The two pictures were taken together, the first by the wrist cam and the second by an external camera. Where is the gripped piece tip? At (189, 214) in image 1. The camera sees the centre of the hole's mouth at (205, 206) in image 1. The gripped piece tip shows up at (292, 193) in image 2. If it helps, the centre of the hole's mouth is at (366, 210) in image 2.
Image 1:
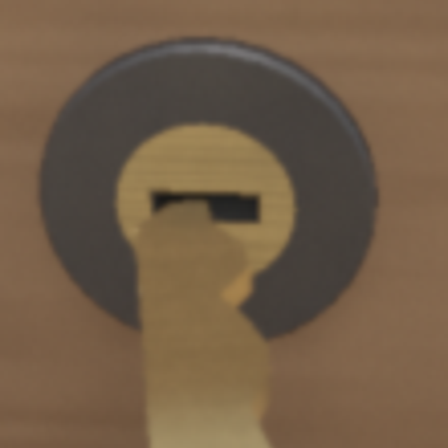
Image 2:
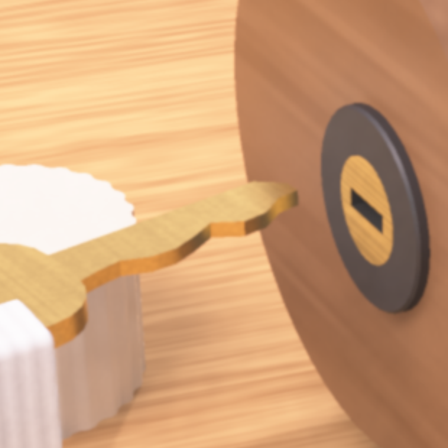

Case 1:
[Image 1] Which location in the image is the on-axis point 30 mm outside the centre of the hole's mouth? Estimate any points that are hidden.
(154, 422)
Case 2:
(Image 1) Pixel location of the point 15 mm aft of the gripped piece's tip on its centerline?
(202, 324)
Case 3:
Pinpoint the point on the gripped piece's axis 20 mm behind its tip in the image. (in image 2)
(155, 243)
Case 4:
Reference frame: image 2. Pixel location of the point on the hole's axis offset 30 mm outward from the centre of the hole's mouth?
(146, 265)
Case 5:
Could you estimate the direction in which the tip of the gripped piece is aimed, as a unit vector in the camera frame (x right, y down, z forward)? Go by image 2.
[0.82, -0.28, 0.50]
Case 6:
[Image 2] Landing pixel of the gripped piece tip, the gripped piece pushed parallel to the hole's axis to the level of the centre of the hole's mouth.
(366, 175)
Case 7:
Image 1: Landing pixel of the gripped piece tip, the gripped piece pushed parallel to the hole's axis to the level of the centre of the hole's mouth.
(205, 149)
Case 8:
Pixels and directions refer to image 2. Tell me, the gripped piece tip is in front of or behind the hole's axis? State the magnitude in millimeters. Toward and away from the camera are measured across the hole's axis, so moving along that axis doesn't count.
in front, 2.7 mm
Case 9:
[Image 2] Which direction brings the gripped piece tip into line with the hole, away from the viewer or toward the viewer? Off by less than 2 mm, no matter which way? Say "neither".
away
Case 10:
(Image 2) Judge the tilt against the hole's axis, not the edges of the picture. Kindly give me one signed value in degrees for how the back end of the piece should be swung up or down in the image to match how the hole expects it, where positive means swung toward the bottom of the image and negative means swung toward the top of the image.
-5°
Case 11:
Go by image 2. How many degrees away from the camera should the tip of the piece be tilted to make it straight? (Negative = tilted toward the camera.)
-8°
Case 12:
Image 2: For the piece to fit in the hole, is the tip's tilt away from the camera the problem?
Yes
